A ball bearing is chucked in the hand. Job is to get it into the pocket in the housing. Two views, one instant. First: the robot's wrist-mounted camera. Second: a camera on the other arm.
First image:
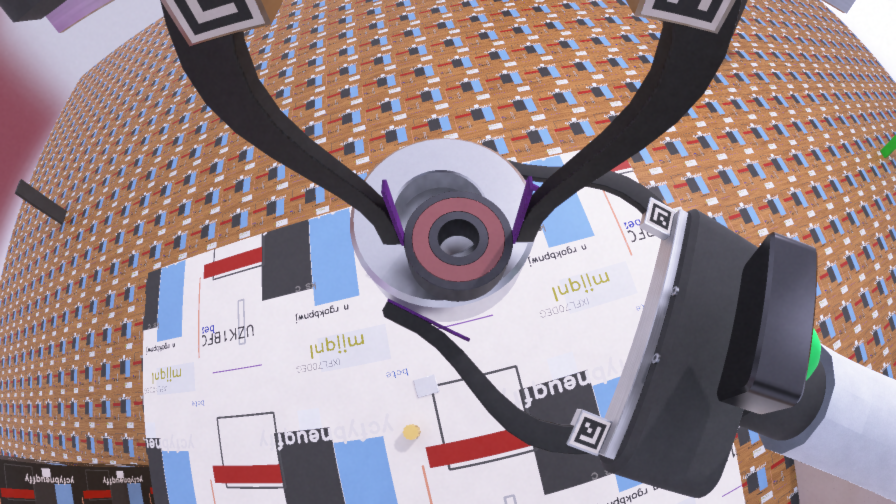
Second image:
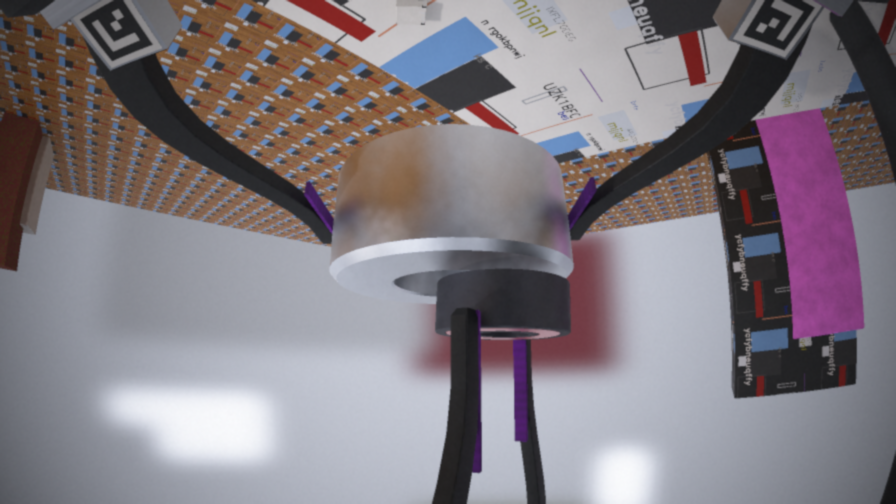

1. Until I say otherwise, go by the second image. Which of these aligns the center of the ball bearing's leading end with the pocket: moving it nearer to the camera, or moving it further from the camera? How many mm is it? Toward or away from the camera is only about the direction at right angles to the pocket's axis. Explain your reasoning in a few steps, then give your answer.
The second image: leading end at x=503, y=286, pocket at x=452, y=285
The first image: leading end at x=457, y=253, pocket at x=439, y=211
Let g be the gap along the axis, d the offset away from the second image's camera, and s the offset to the right in the second image
s ≈ 16.1 mm
In the second image it looks 0.5 mm out along the axis: 0.98 g + 0.22 d - 0.01 s = 0.5
In the first image it looks 5.2 mm across the axis (right is positive): -0.88 d - 0.48 s = 5.2
Solving: g = 4.0 mm, d = -14.7 mm
Answer: Further, 14.7 mm

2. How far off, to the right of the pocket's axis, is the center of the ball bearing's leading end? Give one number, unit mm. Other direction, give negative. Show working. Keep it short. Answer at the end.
Leading end at x=503, y=286, pocket at x=452, y=285
Gap along the axis ≈ 4.0 mm
Pushed straight in, it lands at x=502, y=273
Its miss has a component of 50.1 px to the right
Scale that way ≈ 3.12 px/mm
Offset = 50.1 / 3.12 = 16.1 mm
Answer: 16.1

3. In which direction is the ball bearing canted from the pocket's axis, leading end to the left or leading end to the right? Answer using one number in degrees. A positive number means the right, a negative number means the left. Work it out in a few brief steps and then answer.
Leading end at x=503, y=286
10 mm back along its center line: x=503, y=319
If it were straight, that would be at x=504, y=319
The difference has a component of 1.7 px to the left
At about 3.39 px/mm, that's 1.7 / 3.39 = 0.5 mm
Its rear end leans asin(0.5 / 10) = 3° that way, so its leading end points to the right
Answer: 3

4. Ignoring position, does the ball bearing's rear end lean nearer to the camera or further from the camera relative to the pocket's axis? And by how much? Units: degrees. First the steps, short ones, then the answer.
If it were straight, the ball bearing would be seen about 78° from end-on
It's seen about 77° from end-on
Its rear end leans 78 - 77 = 1° nearer to the camera, so its leading end points further from the camera
Answer: Nearer, 1 degree

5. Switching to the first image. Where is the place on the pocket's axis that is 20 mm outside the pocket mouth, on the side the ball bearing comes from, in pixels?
x=436, y=187

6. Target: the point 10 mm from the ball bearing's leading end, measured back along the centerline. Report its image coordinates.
x=458, y=242

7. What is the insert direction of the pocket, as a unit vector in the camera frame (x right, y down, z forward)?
[0.03, 0.35, 0.94]

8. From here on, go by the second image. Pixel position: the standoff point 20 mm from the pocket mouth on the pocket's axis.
x=453, y=344

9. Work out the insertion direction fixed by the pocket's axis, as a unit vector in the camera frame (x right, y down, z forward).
[-0.01, -0.95, 0.30]

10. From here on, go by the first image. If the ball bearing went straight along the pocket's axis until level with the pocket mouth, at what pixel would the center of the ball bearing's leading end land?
x=457, y=256

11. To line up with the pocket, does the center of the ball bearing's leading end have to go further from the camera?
Yes

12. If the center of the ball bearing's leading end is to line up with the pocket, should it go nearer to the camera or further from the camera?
Further
